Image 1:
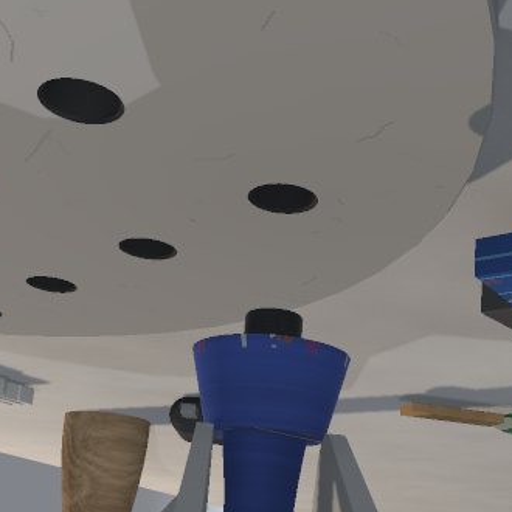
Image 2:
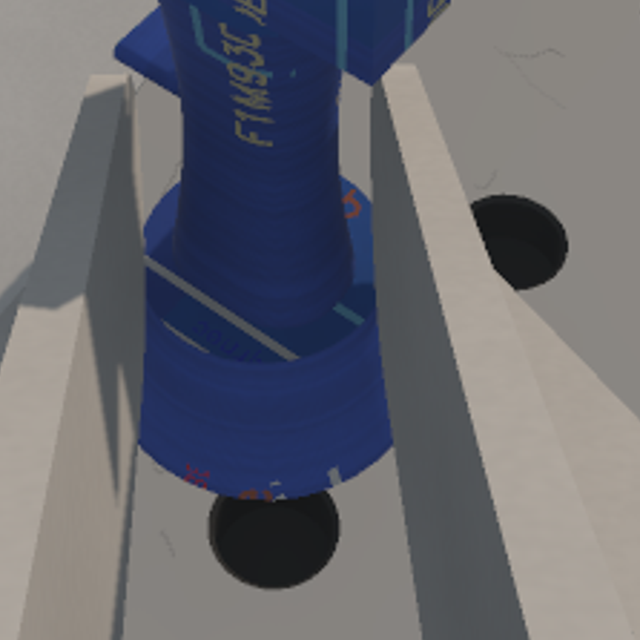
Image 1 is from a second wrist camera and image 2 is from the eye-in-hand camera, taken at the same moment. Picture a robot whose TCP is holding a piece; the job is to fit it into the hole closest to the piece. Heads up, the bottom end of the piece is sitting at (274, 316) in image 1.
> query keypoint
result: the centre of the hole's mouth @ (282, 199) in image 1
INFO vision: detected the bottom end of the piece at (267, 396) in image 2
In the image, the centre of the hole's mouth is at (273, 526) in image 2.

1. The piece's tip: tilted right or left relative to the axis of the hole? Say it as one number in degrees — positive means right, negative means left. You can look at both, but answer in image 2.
0
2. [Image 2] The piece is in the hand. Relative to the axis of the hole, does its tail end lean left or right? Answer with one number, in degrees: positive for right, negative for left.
0
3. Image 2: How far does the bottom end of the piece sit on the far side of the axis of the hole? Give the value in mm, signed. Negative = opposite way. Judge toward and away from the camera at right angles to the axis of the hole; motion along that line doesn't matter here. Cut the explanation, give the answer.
0.8
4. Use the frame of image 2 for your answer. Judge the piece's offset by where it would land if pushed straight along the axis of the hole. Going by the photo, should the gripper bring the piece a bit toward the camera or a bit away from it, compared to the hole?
A bit toward the camera, 0.8 mm.
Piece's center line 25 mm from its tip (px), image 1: (260, 485)
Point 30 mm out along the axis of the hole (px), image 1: (267, 391)
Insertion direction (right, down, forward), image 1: [0.08, -0.97, 0.23]
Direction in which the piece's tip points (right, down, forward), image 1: [0.08, -0.97, 0.23]
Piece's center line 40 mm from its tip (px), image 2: (256, 35)
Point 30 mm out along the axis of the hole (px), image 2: (267, 317)
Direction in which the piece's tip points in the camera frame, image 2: [0.02, 0.72, 0.70]
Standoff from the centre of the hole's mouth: 18.4 mm
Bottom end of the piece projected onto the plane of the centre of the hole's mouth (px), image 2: (271, 516)
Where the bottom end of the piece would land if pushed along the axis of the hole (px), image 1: (283, 201)
